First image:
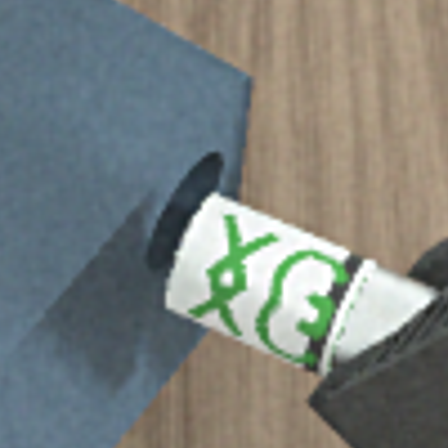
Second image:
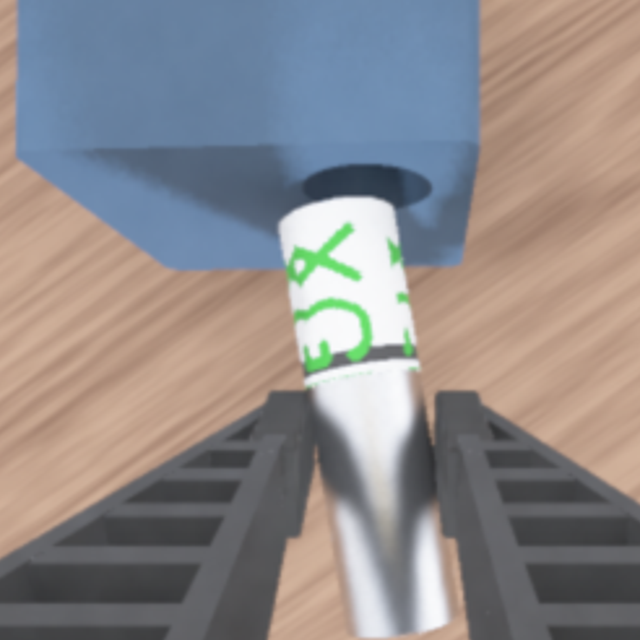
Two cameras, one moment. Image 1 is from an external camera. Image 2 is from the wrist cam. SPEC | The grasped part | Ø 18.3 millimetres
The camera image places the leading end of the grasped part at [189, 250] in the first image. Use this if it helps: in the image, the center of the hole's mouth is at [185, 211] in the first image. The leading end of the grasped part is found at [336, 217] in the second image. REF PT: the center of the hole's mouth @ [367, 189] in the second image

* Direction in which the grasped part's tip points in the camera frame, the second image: [-0.16, -0.99, 0.01]
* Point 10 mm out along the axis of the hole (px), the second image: [367, 252]
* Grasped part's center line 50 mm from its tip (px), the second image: [387, 529]
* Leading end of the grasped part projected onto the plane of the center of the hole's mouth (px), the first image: [166, 236]
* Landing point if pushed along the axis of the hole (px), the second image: [336, 191]

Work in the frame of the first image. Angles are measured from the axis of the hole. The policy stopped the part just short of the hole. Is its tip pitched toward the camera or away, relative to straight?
Its tip is pitched toward the camera.
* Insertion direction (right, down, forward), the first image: [-0.79, -0.44, 0.42]
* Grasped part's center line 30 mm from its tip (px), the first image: [377, 332]
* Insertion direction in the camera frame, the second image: [0.00, -1.00, 0.02]
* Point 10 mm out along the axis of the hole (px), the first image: [241, 244]
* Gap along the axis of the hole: 4 mm

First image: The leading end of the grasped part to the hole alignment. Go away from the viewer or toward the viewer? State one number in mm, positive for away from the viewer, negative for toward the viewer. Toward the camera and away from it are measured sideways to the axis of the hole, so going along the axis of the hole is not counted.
+2
